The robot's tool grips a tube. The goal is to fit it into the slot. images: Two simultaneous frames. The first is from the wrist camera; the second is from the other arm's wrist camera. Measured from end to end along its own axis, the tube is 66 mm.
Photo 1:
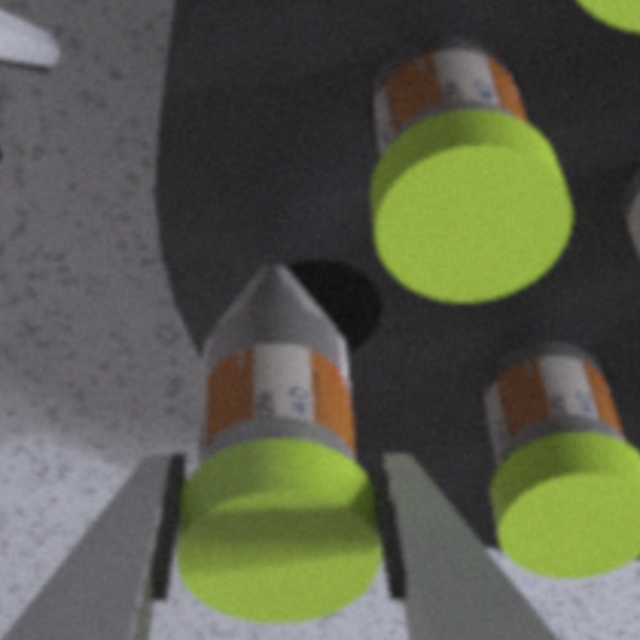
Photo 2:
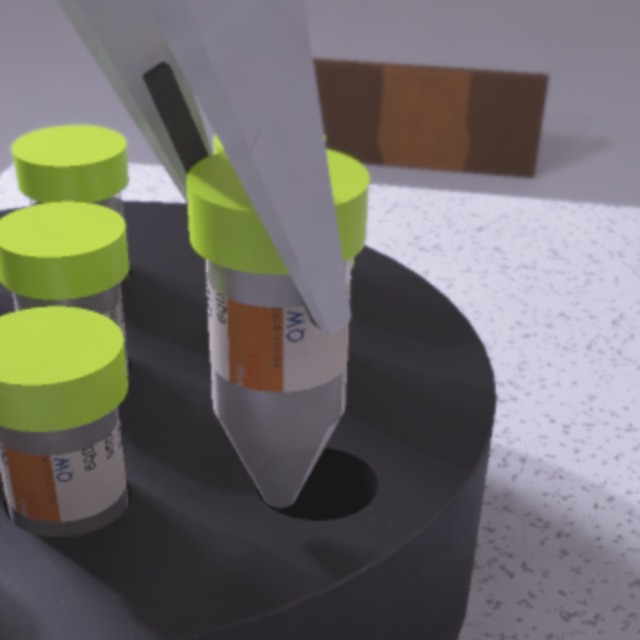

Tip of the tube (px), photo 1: [272, 277]
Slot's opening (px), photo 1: [315, 311]
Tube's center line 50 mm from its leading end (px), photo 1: [276, 476]
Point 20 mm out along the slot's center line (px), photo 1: [319, 380]
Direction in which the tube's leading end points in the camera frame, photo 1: [0.00, -0.58, 0.81]
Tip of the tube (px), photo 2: [279, 498]
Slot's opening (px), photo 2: [316, 482]
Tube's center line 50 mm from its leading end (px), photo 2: [278, 268]
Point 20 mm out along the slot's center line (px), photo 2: [318, 404]
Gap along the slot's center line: 6.9 mm
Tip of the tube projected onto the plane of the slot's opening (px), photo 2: [279, 524]
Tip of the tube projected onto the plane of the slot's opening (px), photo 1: [272, 255]
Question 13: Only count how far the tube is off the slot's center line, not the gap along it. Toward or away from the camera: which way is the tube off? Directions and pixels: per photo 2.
Toward the camera
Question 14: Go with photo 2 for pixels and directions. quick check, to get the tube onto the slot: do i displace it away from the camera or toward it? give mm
away from the camera, 14.9 mm
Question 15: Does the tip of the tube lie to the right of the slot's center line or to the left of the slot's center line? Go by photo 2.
Left
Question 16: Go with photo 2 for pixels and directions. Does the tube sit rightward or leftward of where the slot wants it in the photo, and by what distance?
Leftward, 7.7 mm
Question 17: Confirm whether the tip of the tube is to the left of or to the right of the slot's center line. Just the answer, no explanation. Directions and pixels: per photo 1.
Left
